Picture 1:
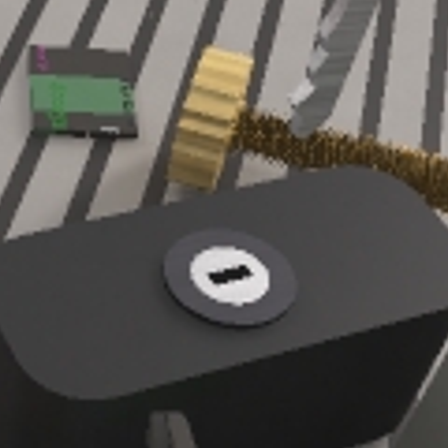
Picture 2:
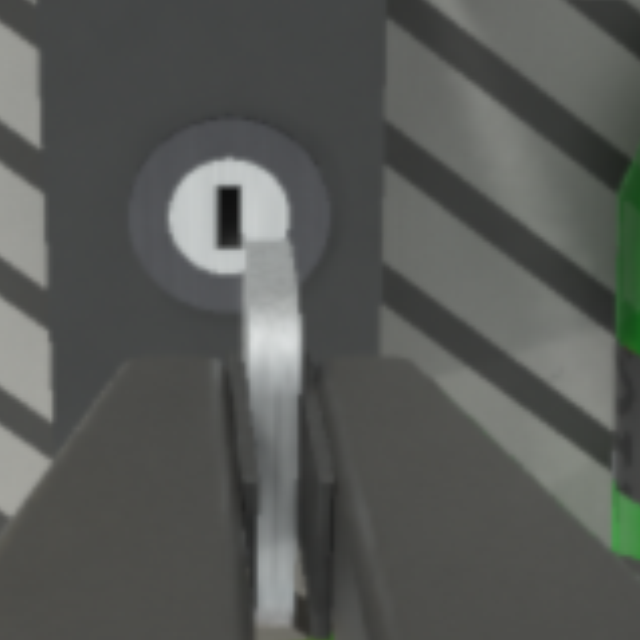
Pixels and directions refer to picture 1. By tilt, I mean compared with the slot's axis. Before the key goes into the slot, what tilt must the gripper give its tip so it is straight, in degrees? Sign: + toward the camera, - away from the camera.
-3°

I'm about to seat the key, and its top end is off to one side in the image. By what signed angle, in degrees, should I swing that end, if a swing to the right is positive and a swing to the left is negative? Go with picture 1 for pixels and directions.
-3°

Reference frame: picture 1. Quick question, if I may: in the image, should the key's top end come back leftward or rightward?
It should come back 3° leftward.

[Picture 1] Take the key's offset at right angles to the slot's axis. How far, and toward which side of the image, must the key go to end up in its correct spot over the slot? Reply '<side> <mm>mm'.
left 3.1mm

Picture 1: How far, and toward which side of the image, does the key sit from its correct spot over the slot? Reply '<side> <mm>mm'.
right 3.1mm
